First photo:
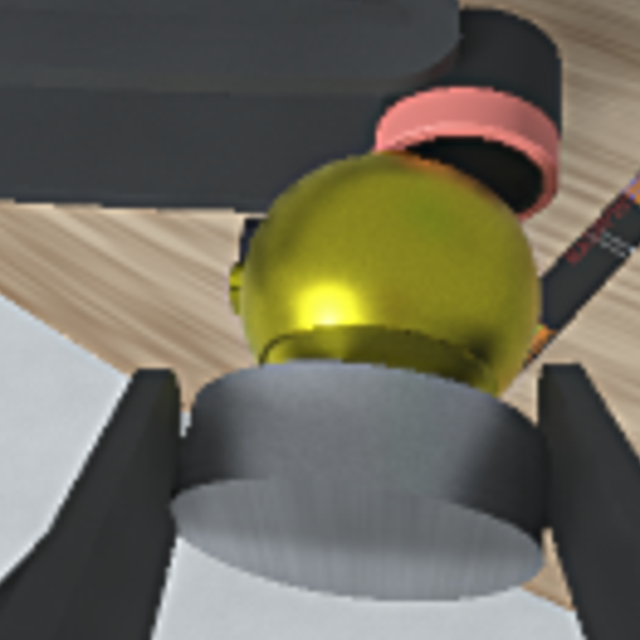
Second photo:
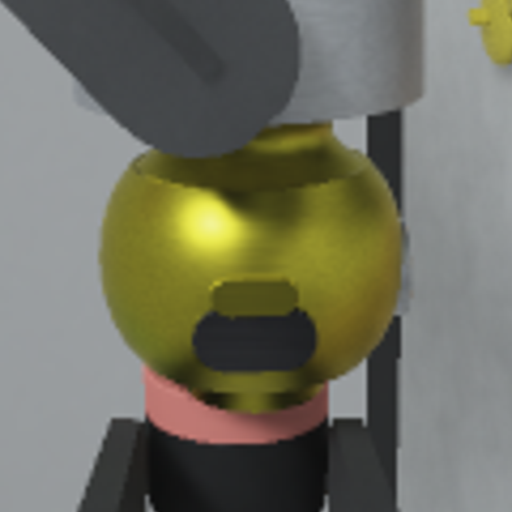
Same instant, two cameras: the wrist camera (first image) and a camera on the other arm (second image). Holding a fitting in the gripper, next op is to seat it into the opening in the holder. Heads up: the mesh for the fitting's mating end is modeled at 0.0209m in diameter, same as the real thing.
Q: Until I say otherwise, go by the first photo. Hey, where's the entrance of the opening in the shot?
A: (465, 181)
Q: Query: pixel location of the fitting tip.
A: (405, 188)
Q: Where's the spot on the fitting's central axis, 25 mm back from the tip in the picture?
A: (385, 327)
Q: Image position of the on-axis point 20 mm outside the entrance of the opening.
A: (456, 293)
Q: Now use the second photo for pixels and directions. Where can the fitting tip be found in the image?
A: (254, 383)
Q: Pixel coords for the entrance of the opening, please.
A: (236, 363)
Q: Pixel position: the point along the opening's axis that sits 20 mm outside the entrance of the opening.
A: (235, 240)
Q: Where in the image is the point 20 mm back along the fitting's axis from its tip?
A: (251, 255)
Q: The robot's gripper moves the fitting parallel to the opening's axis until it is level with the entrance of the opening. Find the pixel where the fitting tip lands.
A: (254, 386)
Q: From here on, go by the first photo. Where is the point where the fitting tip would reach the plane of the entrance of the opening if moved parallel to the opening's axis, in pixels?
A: (405, 186)
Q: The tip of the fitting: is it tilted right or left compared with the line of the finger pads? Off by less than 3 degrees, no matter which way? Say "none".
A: right
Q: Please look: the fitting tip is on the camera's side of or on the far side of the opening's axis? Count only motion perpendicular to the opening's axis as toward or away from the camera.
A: far side
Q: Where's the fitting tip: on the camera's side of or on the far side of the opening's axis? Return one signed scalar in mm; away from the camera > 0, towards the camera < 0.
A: 2.8
